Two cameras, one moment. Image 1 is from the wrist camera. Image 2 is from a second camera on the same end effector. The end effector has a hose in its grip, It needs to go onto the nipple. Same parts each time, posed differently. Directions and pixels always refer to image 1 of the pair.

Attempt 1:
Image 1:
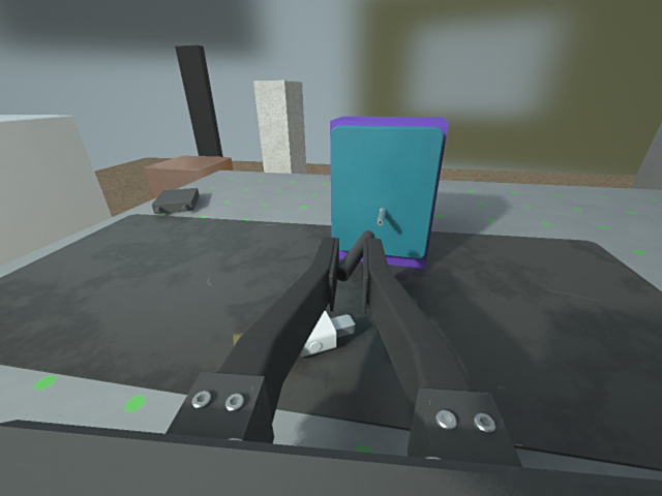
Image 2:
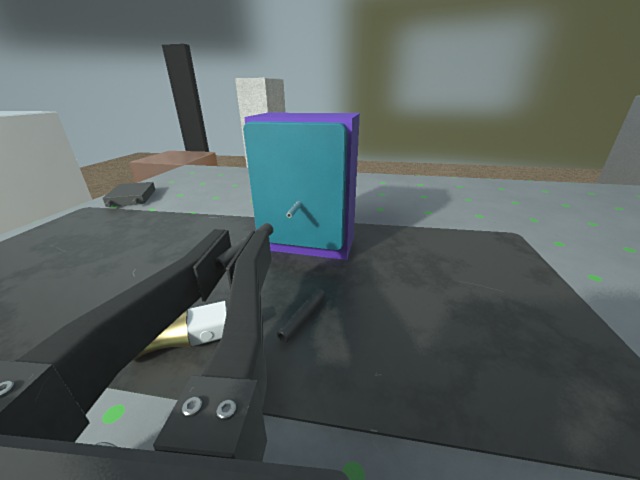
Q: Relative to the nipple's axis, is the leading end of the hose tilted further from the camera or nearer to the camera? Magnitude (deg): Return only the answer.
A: 2 degrees nearer
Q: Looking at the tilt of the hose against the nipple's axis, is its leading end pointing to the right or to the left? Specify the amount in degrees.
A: 9 degrees right
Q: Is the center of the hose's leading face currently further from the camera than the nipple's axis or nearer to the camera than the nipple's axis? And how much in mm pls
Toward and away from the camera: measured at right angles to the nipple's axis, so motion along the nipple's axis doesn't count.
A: 0.7 mm nearer
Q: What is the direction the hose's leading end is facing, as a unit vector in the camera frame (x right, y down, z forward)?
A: [0.39, -0.44, 0.81]

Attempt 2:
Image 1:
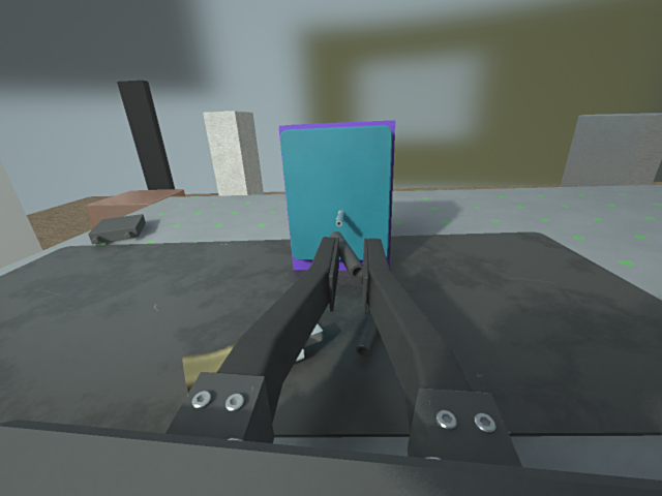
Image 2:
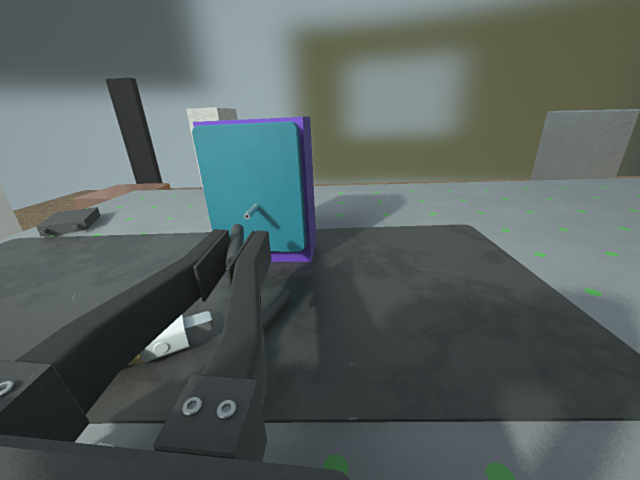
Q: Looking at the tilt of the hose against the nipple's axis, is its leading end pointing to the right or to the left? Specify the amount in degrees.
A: 18 degrees left
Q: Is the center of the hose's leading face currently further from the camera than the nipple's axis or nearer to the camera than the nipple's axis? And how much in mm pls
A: 3.4 mm further
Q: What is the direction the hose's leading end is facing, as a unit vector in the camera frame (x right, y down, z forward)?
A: [-0.22, -0.40, 0.89]

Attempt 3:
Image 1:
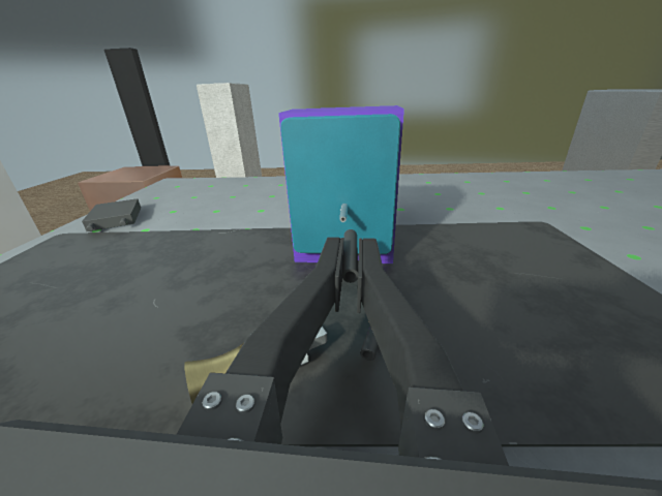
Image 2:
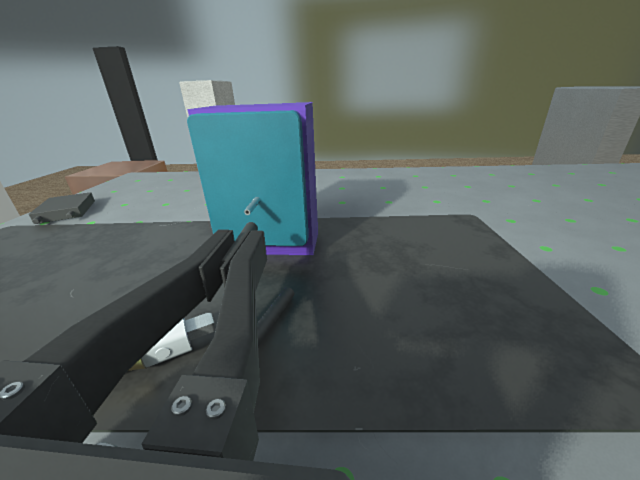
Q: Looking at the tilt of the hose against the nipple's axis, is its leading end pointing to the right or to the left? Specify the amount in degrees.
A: 2 degrees left
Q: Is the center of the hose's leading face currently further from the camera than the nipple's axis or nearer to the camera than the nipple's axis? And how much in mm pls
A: 5.7 mm further
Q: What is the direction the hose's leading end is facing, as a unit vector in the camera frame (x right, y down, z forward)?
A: [0.06, -0.47, 0.88]

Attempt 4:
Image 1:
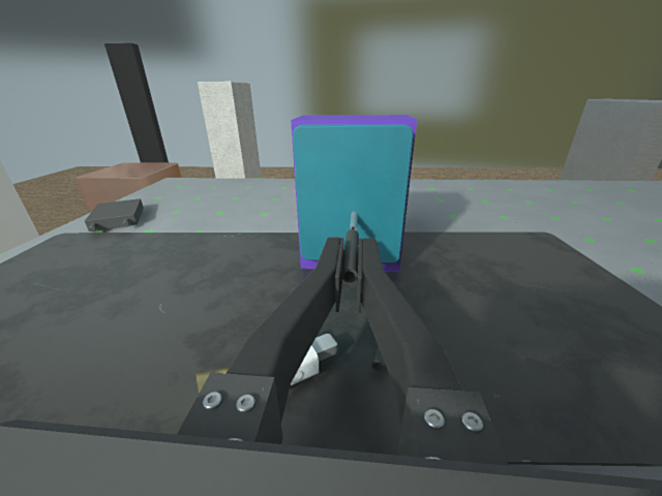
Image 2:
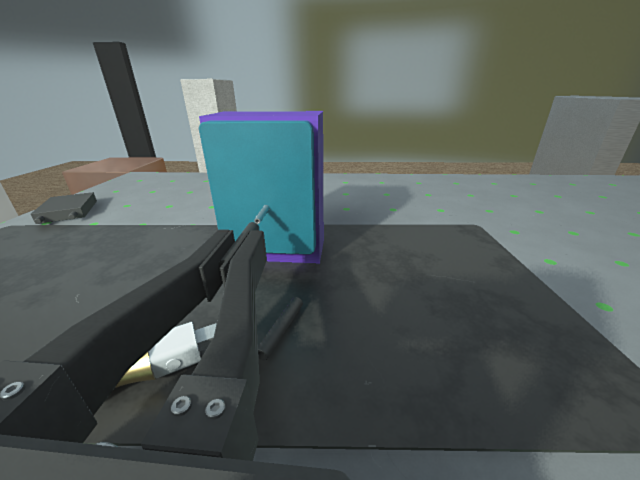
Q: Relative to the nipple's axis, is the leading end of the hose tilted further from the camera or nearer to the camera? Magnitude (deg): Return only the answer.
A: 0 degrees
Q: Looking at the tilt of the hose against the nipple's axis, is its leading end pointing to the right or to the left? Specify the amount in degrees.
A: 0 degrees
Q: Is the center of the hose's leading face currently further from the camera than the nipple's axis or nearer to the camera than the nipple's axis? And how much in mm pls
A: 1.3 mm further
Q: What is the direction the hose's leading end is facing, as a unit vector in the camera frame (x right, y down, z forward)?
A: [0.09, -0.46, 0.88]

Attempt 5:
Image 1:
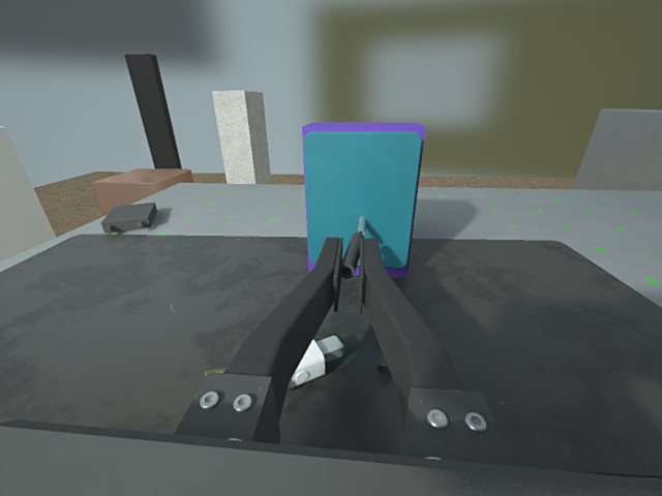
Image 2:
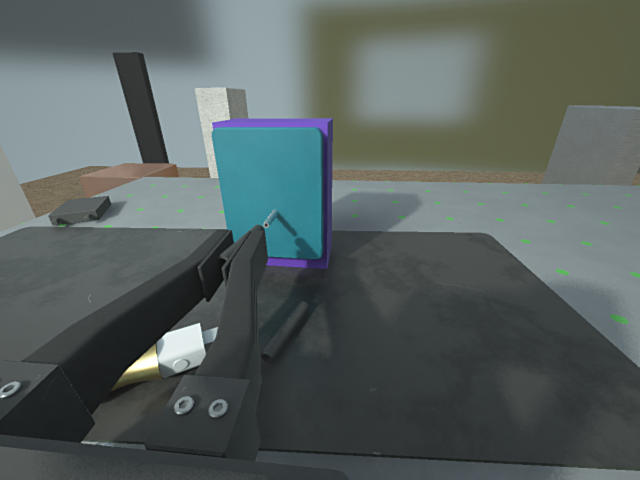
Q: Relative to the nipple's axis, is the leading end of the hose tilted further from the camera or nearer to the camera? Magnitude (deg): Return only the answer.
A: 3 degrees further
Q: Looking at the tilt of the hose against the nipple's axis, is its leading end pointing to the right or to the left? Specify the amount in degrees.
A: 4 degrees right
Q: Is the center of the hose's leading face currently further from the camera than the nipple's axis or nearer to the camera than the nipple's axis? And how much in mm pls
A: 0.1 mm nearer
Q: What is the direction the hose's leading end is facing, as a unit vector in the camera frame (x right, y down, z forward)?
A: [0.20, -0.38, 0.90]
